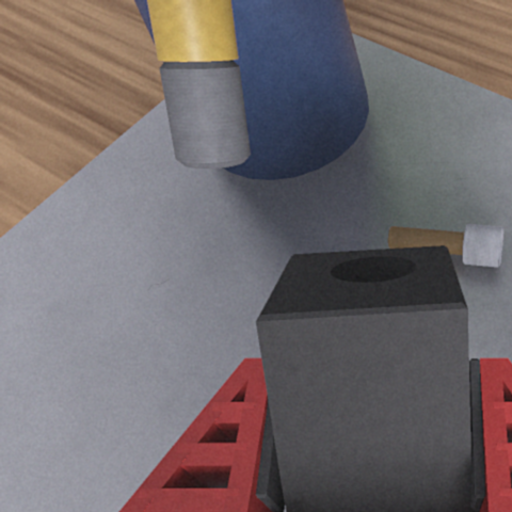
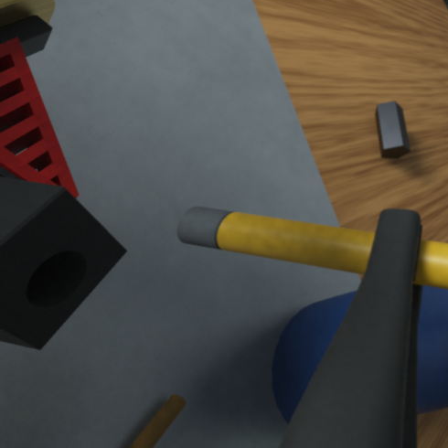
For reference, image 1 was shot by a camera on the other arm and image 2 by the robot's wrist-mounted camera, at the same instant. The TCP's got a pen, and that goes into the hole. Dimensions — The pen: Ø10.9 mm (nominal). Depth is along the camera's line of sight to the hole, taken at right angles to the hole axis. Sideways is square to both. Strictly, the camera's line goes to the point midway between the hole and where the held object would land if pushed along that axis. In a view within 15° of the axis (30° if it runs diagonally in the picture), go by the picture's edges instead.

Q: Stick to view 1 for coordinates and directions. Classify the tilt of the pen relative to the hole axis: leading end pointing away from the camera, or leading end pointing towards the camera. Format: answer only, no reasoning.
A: Away

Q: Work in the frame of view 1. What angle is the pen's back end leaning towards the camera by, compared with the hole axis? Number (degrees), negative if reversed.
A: 4

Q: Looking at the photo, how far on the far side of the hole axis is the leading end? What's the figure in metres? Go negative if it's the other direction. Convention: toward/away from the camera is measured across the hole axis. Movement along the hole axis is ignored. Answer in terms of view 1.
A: 0.0104

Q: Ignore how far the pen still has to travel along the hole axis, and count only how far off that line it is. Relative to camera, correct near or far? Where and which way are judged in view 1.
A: Near

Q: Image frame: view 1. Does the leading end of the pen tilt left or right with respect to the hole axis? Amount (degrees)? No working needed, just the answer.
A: 1° left

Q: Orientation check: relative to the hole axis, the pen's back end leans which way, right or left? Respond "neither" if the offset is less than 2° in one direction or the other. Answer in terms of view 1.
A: neither
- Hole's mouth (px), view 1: [373, 268]
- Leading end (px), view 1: [214, 162]
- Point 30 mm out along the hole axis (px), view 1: [356, 58]
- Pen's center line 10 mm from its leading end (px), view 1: [204, 93]
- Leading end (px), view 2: [190, 224]
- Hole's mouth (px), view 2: [58, 278]
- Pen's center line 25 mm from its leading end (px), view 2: [262, 236]
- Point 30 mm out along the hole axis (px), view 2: [164, 299]
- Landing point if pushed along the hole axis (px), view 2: [142, 216]
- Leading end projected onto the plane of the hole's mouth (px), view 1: [231, 265]

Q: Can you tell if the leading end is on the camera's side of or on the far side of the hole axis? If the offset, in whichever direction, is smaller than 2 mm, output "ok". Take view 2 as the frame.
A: Far side

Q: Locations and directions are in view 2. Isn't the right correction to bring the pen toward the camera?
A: Yes
